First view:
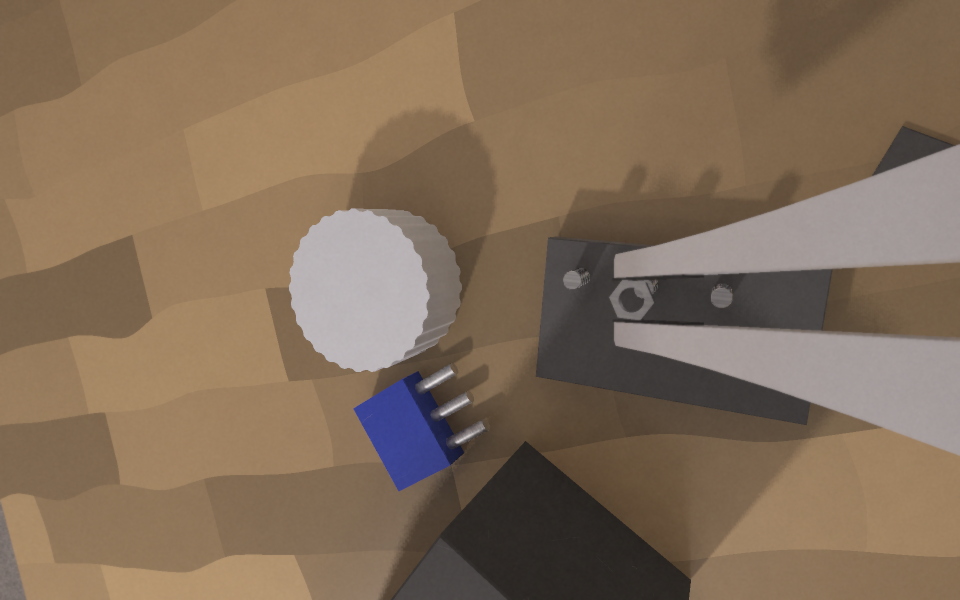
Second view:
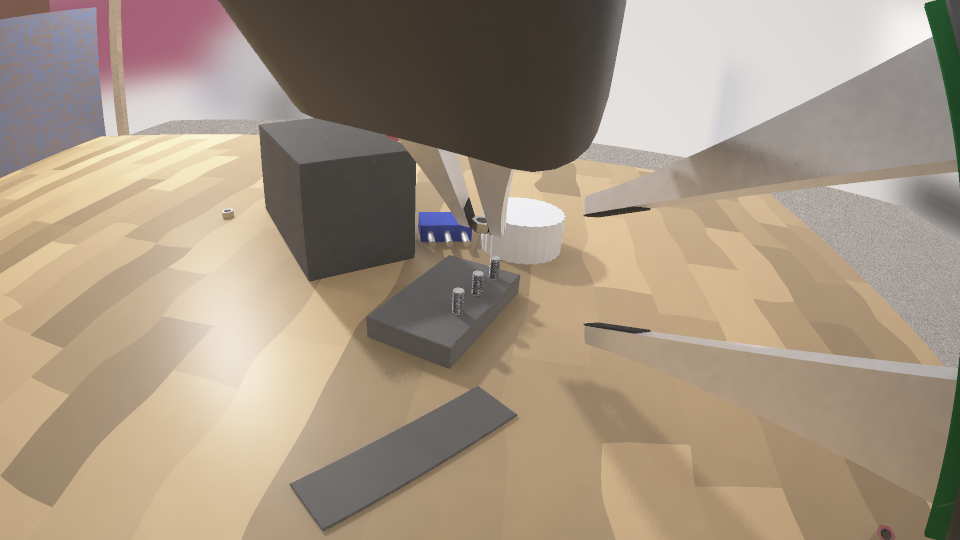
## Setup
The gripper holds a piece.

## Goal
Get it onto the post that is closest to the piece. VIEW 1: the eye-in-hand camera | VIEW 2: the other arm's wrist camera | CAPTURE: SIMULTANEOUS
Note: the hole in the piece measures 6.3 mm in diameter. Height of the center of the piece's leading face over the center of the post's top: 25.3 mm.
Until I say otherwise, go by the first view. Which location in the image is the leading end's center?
(633, 299)
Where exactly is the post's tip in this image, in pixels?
(643, 288)
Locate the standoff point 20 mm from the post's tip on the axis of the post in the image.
(633, 297)
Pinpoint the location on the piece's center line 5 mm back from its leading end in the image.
(631, 299)
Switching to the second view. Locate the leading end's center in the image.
(480, 229)
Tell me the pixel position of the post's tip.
(478, 273)
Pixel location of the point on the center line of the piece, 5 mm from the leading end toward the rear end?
(482, 220)
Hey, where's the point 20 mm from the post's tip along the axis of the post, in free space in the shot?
(480, 238)
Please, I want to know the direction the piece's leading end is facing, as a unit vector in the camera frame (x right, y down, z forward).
[-0.18, 0.84, 0.51]
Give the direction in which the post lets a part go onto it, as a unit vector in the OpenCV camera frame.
[-0.07, 0.89, 0.46]
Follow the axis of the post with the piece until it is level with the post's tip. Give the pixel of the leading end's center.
(477, 273)
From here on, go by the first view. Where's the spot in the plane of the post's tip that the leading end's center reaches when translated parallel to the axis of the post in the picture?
(646, 289)
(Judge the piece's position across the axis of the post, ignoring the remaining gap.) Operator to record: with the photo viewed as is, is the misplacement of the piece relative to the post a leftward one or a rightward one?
Rightward
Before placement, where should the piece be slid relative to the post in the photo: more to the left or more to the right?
It should be slid more to the left.
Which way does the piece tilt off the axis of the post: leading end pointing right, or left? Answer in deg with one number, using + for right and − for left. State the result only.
-1
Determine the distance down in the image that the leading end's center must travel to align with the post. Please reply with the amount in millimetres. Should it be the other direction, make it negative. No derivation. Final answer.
-0.1
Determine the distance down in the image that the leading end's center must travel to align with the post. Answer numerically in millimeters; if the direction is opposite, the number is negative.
-0.1
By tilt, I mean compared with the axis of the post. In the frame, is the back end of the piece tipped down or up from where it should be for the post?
up
